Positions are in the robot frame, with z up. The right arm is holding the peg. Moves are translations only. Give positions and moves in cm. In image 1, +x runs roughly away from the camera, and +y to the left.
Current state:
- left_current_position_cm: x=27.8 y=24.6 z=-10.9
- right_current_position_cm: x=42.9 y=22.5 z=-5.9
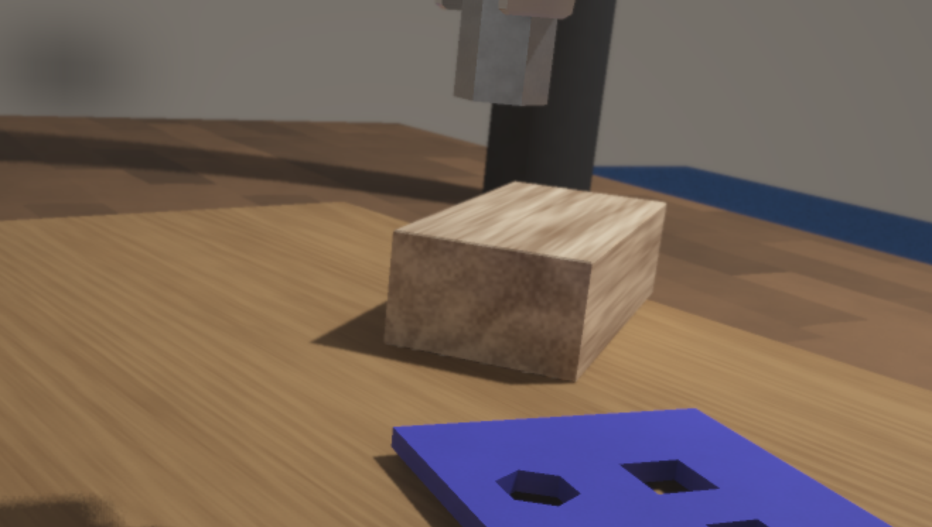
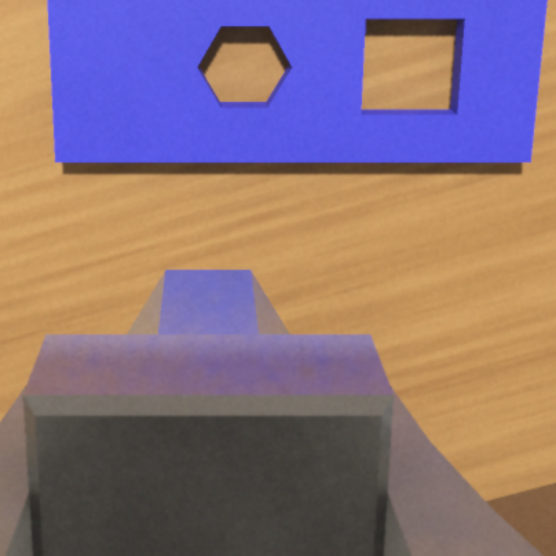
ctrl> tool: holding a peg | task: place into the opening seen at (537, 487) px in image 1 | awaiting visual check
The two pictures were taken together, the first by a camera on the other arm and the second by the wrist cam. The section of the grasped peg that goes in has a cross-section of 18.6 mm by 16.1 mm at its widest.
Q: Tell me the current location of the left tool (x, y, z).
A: x=27.8 y=24.6 z=-10.9
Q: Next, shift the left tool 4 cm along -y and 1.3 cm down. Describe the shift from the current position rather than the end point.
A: x=0.0 y=-4.0 z=-1.3
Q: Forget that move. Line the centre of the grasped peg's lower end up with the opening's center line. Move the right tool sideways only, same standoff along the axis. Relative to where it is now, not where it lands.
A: x=-0.1 y=-1.7 z=0.0
